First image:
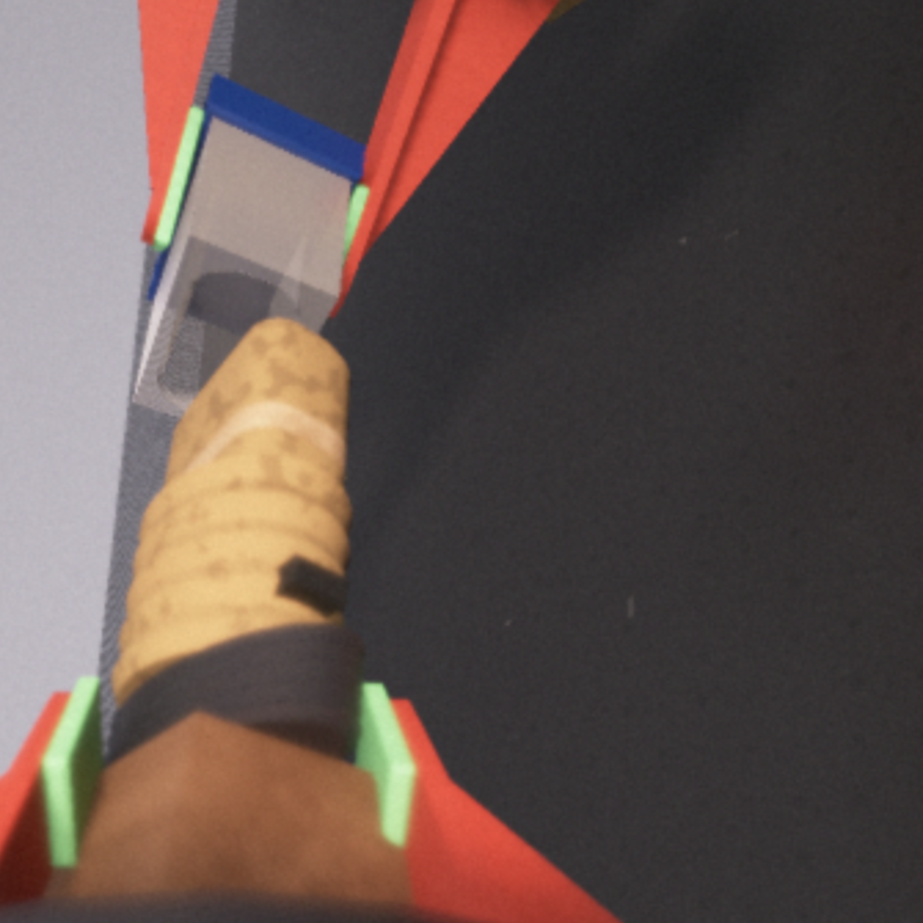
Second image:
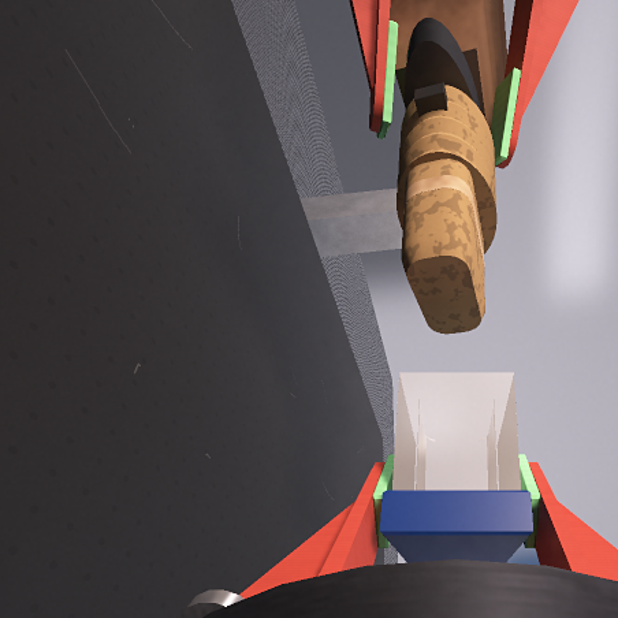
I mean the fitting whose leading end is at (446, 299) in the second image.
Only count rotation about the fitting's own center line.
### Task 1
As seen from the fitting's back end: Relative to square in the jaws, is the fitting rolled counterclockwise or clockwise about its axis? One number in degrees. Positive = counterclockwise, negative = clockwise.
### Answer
-31
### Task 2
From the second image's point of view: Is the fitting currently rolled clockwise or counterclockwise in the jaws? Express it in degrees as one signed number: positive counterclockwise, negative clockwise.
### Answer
+31
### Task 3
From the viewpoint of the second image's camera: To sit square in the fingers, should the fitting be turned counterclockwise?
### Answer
No
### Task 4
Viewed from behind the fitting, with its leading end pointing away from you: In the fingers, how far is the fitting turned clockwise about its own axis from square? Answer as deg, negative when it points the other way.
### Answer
+31
